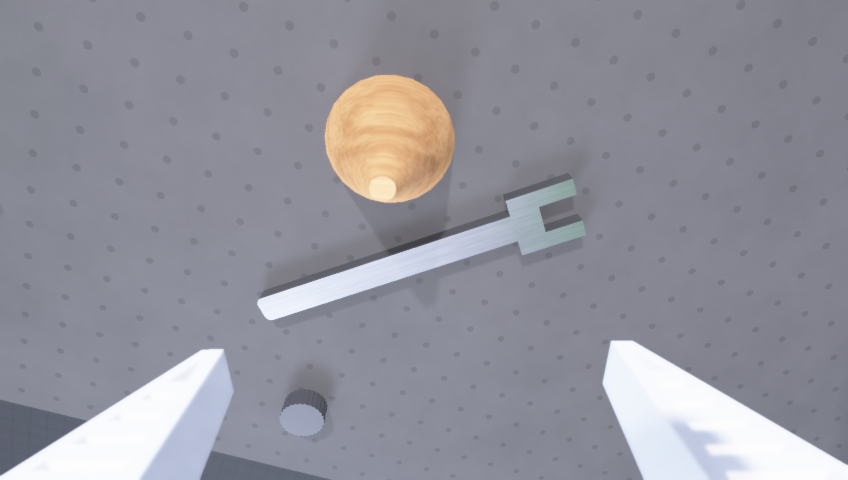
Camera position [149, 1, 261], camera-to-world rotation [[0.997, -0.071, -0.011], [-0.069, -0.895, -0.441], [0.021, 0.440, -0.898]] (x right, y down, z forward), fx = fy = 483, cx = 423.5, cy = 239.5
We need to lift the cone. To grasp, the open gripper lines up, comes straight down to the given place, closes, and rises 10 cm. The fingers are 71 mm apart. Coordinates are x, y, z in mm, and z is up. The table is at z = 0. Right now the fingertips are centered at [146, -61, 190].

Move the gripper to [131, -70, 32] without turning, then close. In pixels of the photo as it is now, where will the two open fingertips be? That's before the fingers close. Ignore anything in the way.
[313, 166] and [458, 163]

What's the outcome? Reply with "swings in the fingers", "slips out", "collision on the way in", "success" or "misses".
success
